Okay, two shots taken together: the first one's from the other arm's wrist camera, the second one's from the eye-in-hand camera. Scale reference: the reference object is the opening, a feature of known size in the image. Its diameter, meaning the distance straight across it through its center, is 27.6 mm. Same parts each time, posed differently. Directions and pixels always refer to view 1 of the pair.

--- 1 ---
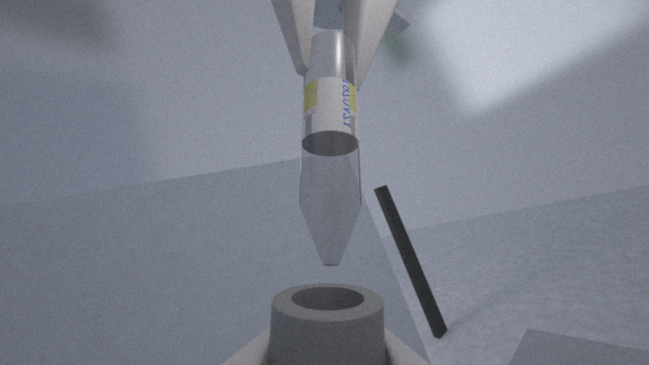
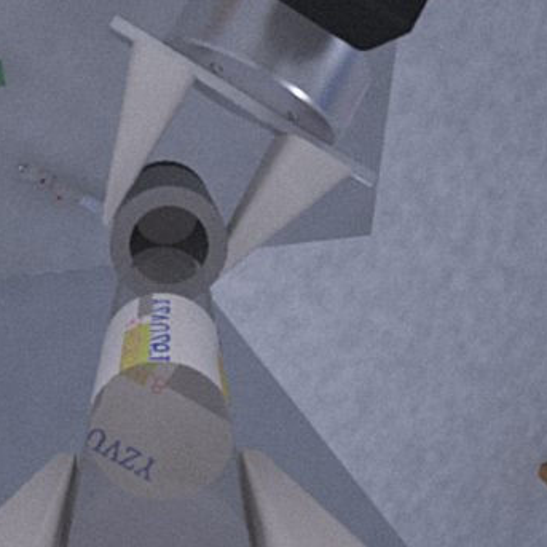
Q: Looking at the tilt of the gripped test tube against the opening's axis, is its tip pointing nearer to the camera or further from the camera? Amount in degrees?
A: Nearer, 4.3 deg

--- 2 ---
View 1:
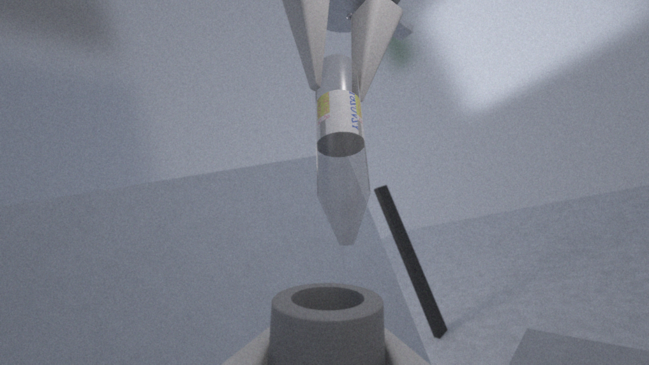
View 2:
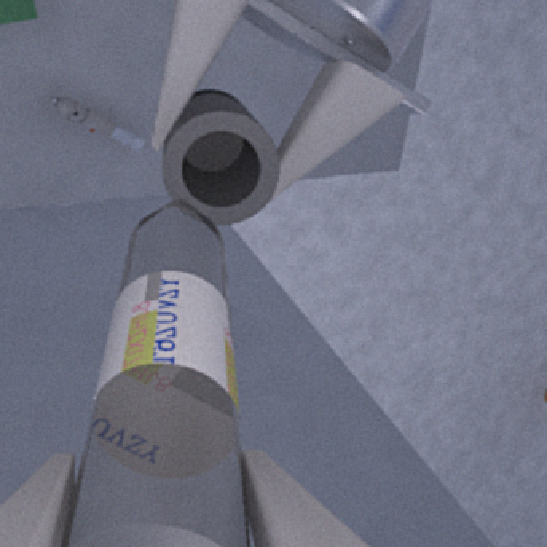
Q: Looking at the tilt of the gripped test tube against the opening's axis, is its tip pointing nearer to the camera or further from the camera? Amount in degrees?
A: Nearer, 9.2 deg

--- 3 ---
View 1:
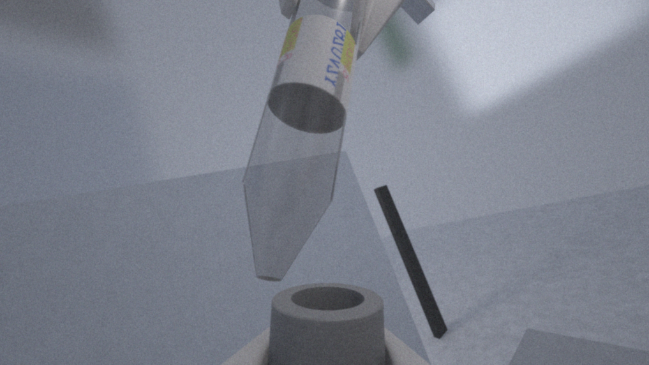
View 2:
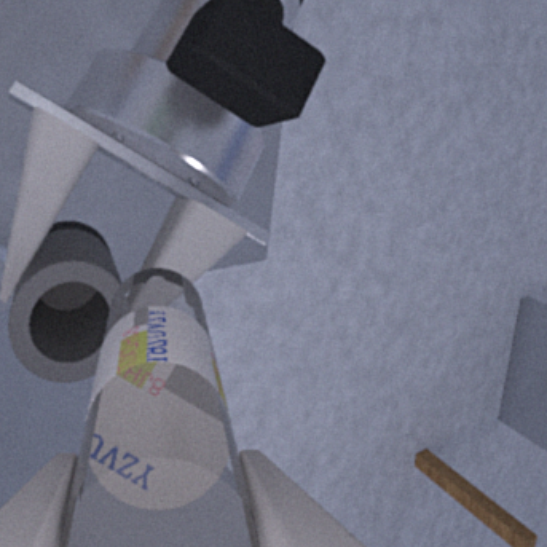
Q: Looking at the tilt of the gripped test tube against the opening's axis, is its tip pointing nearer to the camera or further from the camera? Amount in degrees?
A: Nearer, 4.6 deg

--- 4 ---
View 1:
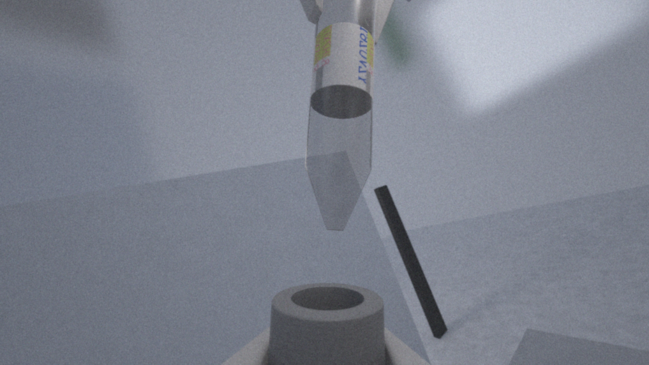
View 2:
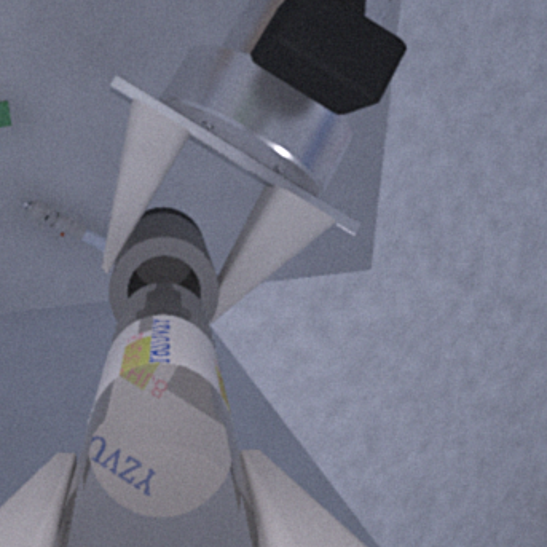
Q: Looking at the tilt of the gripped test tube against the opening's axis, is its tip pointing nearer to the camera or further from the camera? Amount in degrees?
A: Further, 1.8 deg

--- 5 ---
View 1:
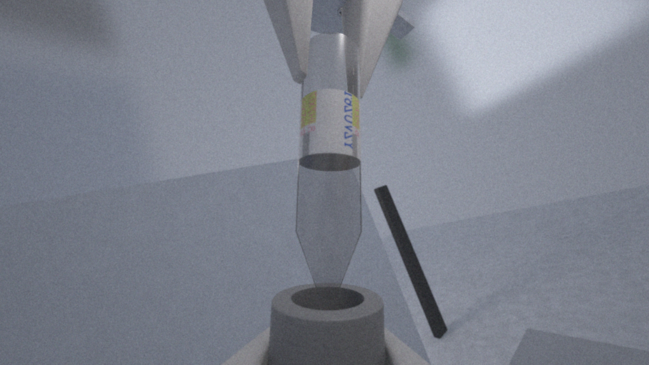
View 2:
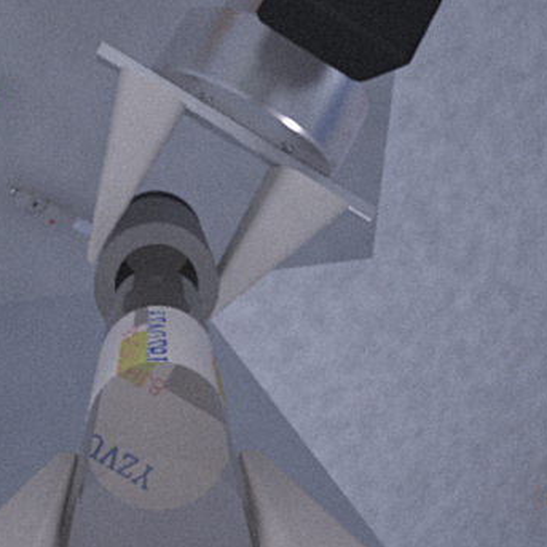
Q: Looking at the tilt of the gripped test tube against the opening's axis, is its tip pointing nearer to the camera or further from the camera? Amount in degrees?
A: 0.0 deg
